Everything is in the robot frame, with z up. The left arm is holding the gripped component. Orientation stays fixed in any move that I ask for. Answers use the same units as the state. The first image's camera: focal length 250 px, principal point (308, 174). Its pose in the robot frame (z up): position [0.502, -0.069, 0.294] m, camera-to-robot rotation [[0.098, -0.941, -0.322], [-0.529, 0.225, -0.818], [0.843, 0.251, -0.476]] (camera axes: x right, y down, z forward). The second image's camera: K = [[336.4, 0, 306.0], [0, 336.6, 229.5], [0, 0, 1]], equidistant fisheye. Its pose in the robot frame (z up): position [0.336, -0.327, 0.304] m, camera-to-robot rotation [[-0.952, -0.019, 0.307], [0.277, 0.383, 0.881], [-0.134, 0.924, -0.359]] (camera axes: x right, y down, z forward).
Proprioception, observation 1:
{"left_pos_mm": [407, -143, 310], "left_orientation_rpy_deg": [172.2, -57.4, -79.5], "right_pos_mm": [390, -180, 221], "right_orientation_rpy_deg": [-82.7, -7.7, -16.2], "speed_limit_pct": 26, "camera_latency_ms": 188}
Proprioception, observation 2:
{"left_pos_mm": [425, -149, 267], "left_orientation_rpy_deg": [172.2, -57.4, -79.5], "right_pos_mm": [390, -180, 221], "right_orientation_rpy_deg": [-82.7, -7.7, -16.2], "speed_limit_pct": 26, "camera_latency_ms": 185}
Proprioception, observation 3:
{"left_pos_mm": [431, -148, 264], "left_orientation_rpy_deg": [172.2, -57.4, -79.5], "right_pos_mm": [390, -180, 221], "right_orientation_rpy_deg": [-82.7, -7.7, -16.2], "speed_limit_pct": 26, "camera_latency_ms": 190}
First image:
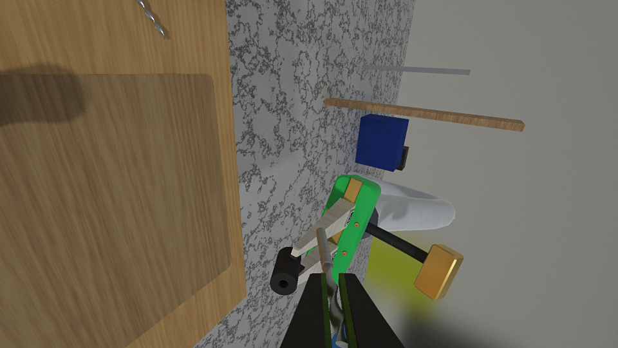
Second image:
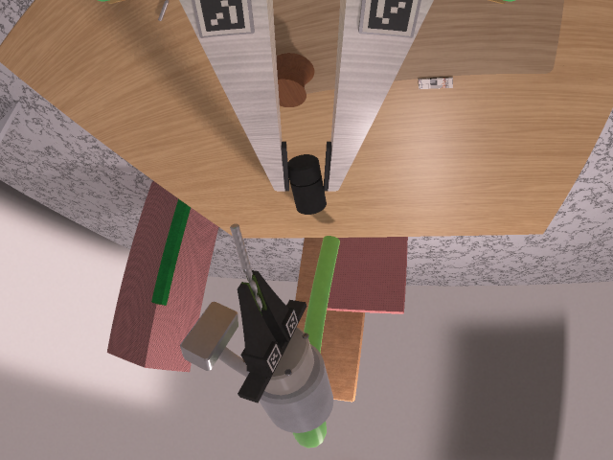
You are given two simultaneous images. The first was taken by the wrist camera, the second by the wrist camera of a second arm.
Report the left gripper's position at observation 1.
[407, -143, 310]

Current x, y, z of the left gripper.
[431, -148, 264]

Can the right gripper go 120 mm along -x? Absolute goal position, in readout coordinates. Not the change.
[270, -180, 221]
